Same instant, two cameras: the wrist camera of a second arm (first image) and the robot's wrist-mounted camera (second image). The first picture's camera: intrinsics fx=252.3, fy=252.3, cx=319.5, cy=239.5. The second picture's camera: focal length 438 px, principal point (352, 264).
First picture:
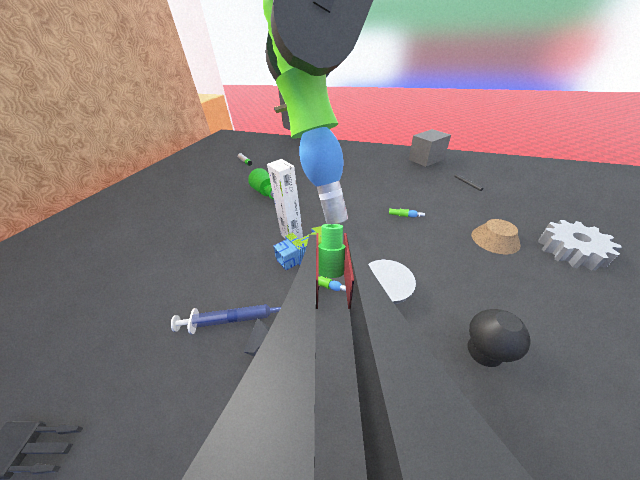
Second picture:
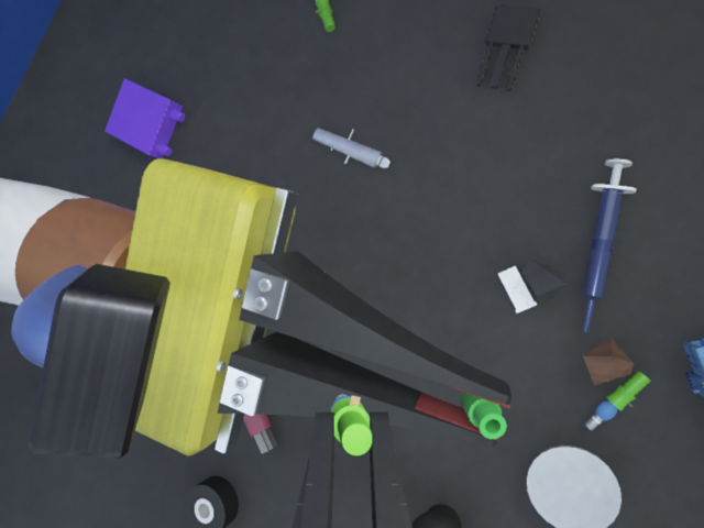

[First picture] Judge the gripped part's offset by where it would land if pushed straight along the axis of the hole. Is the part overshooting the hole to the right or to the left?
right

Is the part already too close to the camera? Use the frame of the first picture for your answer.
Yes

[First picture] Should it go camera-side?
No.

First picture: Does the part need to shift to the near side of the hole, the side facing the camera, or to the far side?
far

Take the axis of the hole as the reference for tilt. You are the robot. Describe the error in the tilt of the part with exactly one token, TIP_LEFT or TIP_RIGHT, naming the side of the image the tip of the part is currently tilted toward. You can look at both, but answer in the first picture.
TIP_RIGHT

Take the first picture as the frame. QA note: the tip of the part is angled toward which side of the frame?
Right
